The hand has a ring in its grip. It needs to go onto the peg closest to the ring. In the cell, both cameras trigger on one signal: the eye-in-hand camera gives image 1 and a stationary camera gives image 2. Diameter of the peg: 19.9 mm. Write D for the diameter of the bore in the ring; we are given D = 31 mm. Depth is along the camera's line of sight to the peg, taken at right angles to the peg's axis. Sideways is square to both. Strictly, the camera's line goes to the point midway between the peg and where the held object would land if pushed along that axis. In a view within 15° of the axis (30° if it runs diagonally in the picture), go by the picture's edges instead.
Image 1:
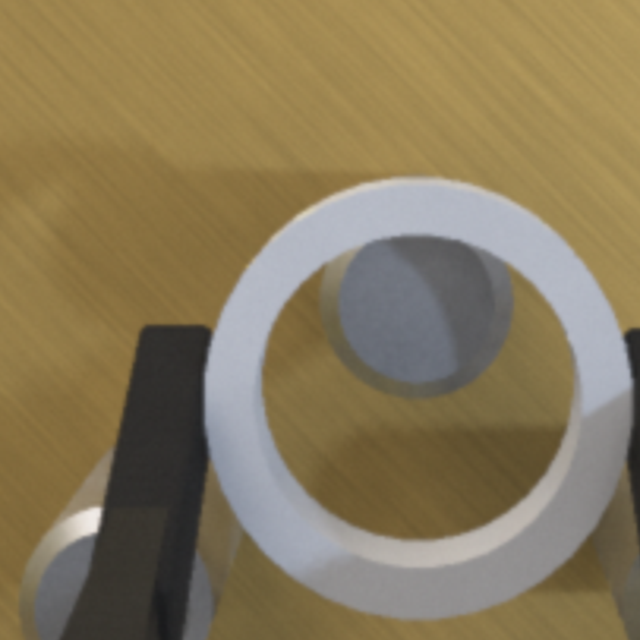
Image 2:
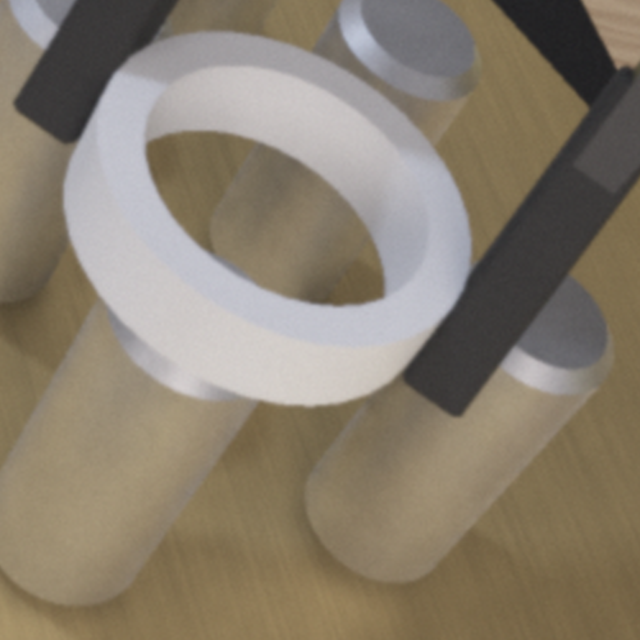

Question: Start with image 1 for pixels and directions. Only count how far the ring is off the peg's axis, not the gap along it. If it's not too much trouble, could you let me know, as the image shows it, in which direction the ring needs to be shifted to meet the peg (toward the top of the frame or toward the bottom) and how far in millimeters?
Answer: Toward the top of the frame, 7.1 mm
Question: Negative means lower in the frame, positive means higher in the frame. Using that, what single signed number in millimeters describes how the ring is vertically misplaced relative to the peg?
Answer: -7.1 mm
